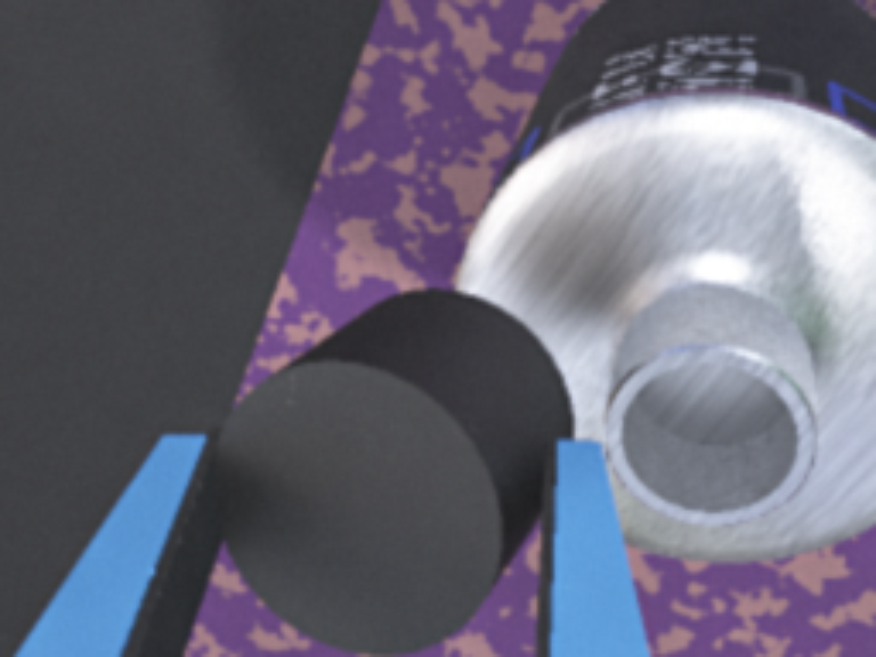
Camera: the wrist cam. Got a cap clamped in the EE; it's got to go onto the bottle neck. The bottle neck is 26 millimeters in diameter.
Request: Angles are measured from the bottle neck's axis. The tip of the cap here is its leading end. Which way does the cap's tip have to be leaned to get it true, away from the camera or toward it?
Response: Toward

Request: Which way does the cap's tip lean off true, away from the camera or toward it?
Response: Away

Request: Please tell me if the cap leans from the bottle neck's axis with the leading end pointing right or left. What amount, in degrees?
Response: right, 11 degrees

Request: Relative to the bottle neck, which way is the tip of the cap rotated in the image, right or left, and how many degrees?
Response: Right, 11 degrees

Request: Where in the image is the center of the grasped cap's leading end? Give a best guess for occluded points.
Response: [448, 415]

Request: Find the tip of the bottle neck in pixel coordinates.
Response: [709, 439]

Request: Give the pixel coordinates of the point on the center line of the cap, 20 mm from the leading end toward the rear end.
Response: [373, 490]

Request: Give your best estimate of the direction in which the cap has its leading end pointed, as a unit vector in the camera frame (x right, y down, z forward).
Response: [0.27, -0.21, 0.94]

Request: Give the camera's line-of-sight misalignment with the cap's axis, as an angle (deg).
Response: 32 degrees

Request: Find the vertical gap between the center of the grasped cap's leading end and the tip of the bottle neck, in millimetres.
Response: 6 mm

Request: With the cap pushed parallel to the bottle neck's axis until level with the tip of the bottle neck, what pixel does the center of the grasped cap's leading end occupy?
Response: [459, 388]

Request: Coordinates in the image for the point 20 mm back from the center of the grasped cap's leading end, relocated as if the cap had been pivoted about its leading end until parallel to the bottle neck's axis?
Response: [404, 523]
